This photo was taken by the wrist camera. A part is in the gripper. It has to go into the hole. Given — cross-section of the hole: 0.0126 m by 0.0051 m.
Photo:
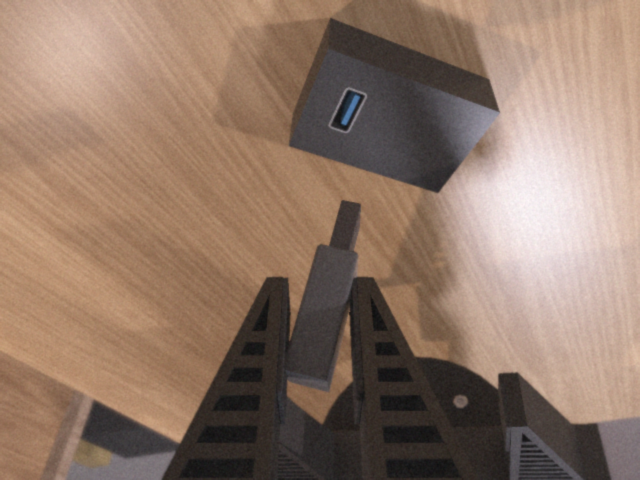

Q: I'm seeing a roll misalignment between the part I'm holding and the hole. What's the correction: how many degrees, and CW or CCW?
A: 20° CW

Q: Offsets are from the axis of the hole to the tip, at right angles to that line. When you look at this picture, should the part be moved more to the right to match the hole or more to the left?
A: left

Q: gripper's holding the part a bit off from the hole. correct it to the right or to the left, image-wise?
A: to the left

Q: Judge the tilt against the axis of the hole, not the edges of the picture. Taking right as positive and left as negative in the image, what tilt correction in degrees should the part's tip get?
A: -13°

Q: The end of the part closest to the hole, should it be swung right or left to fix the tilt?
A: It should be swung left.

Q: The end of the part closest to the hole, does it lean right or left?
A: It leans right.

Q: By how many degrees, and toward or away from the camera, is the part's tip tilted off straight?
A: 16 degrees, toward the camera.

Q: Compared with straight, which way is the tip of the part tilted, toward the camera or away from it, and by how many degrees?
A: Toward the camera, 16°

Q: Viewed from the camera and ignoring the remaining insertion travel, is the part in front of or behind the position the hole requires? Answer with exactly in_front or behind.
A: behind

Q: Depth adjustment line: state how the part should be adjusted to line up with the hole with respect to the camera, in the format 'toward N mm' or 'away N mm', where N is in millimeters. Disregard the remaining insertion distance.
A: toward 4.3 mm

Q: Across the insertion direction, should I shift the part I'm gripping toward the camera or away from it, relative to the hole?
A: I should shift it toward the camera.
